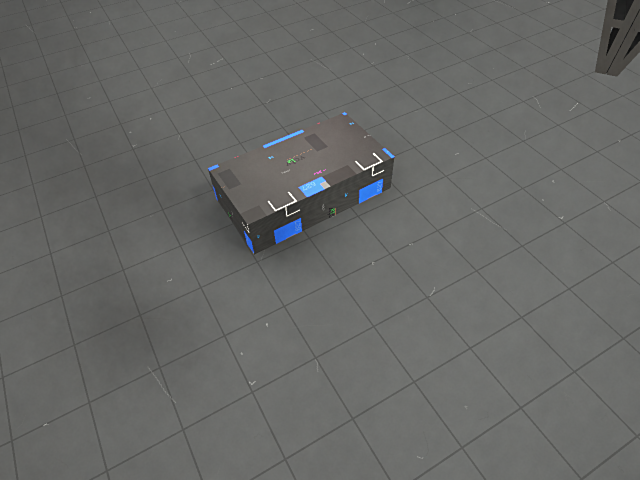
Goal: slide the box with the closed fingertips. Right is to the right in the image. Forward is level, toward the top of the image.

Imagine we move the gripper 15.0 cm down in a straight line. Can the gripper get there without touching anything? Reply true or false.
true
